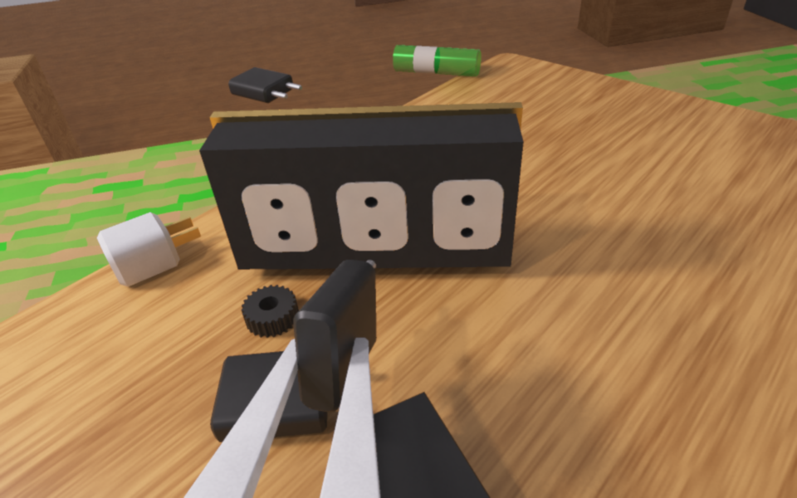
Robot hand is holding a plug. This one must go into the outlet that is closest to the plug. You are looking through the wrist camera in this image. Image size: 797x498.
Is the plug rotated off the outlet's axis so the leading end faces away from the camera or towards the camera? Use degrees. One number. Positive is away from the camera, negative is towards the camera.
+16
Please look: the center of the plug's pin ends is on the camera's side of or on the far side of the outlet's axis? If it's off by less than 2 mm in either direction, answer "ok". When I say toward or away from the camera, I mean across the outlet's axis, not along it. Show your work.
Leading end at (371, 285), outlet at (372, 218)
Gap along the axis ≈ 47.2 mm
Pushed straight in, it lands at (379, 217)
Its miss has a component of 1.8 px towards the camera
Scale that way ≈ 1.67 px/mm
Offset = 1.8 / 1.67 = 1.1 mm
Answer: ok
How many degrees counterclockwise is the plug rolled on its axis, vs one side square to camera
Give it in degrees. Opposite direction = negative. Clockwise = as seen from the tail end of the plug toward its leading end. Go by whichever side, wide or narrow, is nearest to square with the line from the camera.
+32
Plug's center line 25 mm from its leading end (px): (351, 314)
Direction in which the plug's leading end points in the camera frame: [0.25, -0.37, 0.90]
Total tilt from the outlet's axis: 21°
